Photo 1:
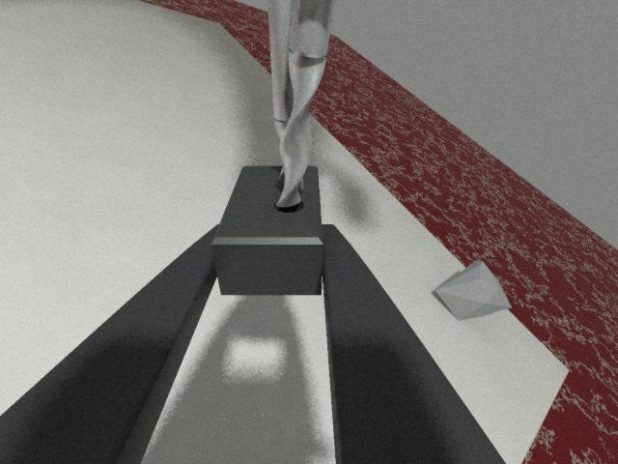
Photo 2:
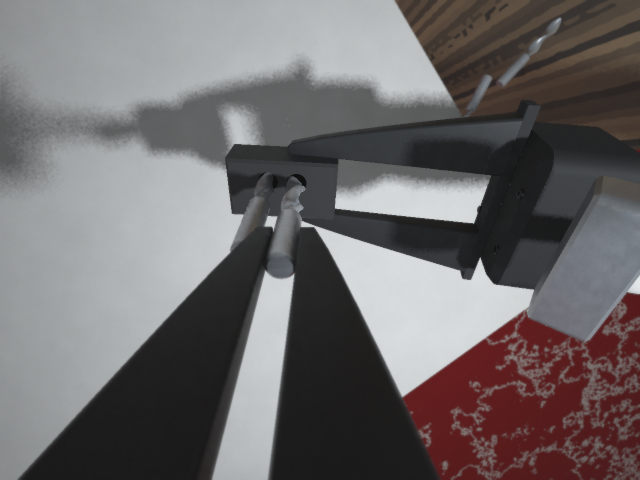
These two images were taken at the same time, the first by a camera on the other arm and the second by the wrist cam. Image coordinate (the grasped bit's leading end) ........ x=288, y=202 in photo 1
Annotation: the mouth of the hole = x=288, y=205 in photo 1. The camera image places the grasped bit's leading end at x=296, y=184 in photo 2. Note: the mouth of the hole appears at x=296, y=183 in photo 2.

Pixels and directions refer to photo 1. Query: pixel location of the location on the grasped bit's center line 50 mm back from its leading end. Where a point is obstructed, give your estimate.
x=308, y=48
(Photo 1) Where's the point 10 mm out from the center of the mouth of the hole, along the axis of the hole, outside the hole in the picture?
x=288, y=180
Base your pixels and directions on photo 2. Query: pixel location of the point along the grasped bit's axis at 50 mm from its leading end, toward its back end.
x=289, y=220
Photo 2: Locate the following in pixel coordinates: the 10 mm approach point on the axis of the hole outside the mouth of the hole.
x=295, y=191
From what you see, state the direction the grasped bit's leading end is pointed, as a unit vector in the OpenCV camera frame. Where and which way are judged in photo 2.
[0.01, -0.47, 0.88]
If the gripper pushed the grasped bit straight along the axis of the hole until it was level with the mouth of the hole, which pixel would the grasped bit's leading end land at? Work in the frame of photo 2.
x=296, y=183
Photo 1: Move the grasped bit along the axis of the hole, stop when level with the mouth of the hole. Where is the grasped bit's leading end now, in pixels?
x=288, y=205
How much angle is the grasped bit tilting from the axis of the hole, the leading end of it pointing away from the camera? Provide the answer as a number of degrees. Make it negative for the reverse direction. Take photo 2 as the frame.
8
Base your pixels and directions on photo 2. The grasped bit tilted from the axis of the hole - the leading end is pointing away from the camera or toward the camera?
Away
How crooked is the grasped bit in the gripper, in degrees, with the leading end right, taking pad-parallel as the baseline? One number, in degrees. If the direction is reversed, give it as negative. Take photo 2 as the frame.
0
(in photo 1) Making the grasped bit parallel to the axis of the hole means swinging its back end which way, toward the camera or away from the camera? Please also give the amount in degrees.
Away, 2 deg
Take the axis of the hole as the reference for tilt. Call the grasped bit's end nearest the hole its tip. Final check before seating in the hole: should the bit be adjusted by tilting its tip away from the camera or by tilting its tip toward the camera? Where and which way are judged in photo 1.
It should be adjusted by tilting its tip 2° toward the camera.
